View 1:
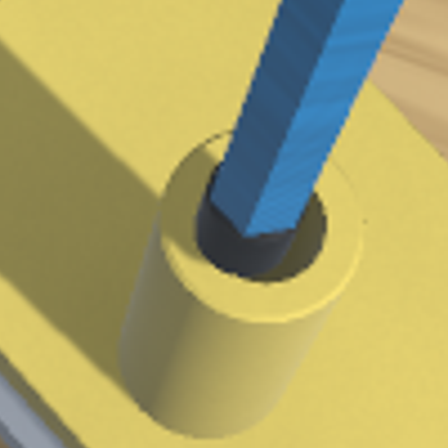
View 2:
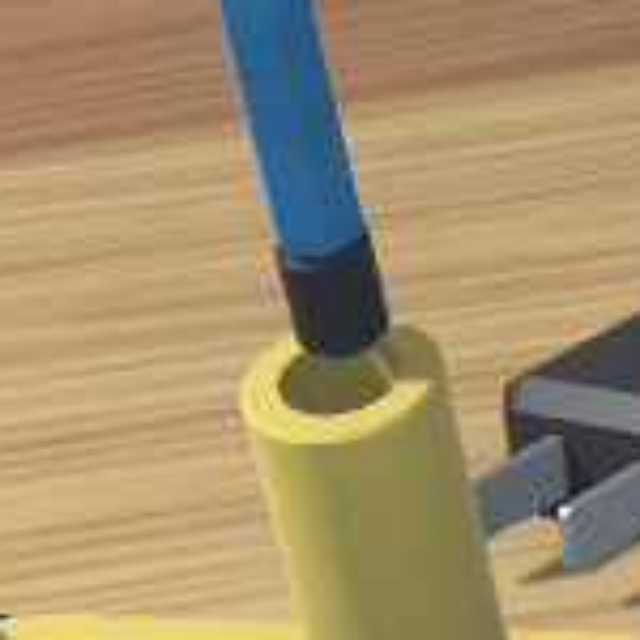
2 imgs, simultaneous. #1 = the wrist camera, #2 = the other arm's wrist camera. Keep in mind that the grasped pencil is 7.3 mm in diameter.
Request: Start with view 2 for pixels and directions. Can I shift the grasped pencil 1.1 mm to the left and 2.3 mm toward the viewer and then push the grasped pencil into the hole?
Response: Yes. It's already straight, so go ahead.
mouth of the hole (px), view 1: (263, 221)
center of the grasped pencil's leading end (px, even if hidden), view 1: (240, 234)
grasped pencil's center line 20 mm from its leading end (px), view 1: (280, 139)
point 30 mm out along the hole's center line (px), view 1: (329, 70)
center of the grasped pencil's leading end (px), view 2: (345, 337)
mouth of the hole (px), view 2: (340, 375)
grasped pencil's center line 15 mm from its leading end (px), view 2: (305, 175)
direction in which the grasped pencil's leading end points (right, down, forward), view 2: [0.21, 0.82, 0.54]
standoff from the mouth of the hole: 1.7 mm
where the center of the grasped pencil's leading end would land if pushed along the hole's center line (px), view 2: (349, 355)
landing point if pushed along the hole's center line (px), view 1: (237, 241)
